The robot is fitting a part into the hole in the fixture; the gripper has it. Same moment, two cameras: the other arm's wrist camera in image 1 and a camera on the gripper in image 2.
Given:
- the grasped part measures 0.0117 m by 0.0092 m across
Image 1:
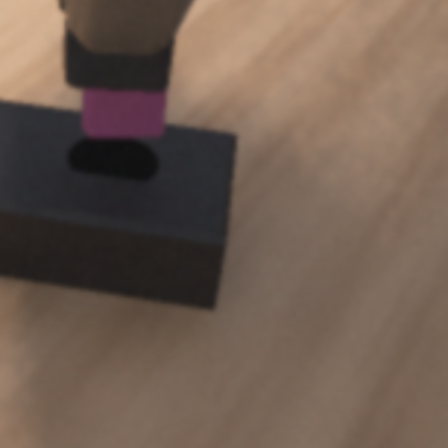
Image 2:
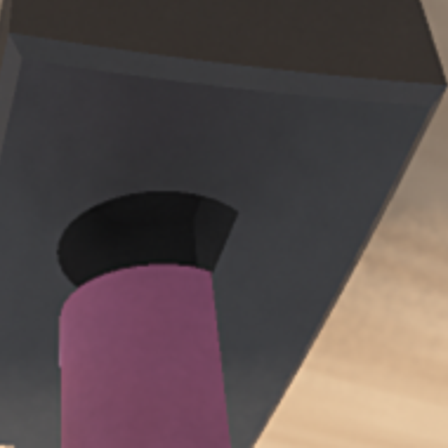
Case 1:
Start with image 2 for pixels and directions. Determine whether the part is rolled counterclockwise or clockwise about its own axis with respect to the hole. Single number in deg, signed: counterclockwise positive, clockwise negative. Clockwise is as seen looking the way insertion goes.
12

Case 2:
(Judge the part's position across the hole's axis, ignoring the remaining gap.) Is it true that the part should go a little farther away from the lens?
Yes

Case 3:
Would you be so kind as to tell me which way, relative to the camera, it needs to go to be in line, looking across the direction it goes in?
Away from the camera

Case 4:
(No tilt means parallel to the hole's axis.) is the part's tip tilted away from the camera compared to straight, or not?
no

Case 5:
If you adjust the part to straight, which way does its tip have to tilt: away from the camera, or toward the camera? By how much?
Away from the camera, 2 degrees

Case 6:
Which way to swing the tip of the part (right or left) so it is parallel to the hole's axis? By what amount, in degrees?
Right, 1°
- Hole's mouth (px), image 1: (113, 160)
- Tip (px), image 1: (122, 123)
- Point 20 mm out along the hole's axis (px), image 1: (125, 36)
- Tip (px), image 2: (154, 317)
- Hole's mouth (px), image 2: (158, 254)
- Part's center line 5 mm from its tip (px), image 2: (159, 382)
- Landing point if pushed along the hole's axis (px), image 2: (151, 246)
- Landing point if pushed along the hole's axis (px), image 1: (119, 158)

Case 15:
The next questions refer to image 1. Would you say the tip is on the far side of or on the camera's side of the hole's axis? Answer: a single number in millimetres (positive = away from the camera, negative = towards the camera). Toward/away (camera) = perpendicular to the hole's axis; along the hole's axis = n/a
1

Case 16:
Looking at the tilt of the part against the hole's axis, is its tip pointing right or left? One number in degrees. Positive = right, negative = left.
1

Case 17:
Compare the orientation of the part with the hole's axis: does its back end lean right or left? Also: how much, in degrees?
Left, 1°
